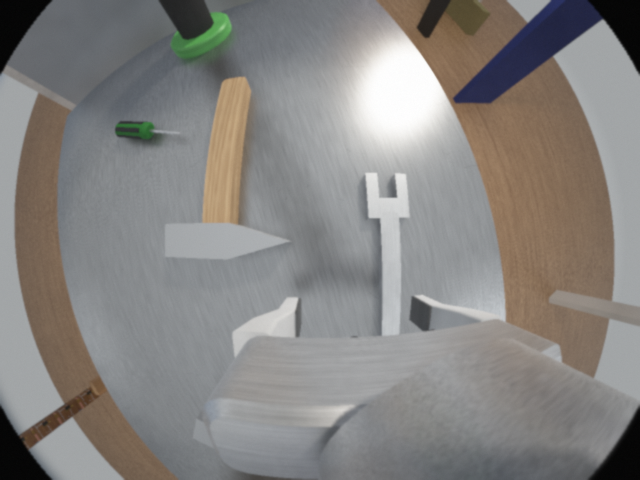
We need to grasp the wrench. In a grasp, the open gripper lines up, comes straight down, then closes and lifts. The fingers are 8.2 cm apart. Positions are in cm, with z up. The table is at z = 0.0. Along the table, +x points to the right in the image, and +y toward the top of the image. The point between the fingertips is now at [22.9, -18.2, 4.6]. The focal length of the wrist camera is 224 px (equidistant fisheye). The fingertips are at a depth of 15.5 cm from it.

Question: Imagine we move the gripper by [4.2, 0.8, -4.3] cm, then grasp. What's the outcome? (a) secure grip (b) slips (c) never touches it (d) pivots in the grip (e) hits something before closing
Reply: a

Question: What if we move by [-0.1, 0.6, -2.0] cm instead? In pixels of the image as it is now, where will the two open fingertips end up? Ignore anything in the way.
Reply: [301, 296] and [400, 294]

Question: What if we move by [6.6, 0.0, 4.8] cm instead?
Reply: [418, 332] and [513, 313]

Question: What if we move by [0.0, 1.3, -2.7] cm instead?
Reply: [303, 285] and [398, 284]

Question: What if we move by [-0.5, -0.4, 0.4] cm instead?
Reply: [293, 318] and [405, 315]

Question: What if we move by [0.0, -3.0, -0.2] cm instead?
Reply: [302, 345] and [405, 341]

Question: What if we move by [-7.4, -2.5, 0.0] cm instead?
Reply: [210, 334] and [313, 343]

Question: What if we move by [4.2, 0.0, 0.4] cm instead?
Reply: [361, 311] and [457, 303]

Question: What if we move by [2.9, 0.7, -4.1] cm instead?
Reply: [336, 288] and [420, 286]
